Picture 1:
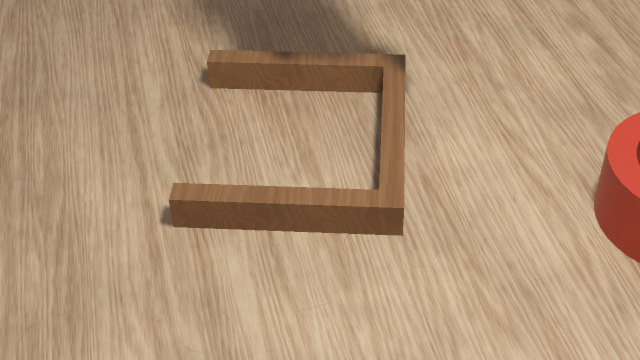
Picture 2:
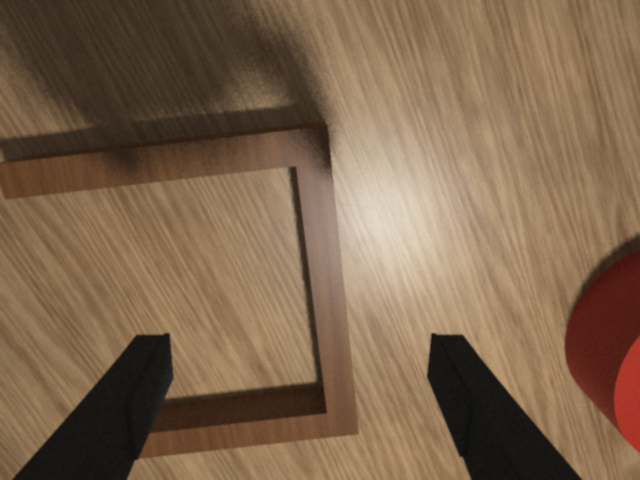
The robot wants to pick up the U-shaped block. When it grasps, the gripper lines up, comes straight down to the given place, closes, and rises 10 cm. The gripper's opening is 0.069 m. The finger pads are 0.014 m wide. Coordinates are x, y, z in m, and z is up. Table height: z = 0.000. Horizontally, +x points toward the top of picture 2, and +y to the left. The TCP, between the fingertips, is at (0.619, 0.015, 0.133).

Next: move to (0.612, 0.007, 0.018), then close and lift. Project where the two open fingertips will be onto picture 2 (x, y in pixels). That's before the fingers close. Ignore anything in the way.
(247, 242) and (385, 243)

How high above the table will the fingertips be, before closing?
0.018 m

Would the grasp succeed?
Yes.
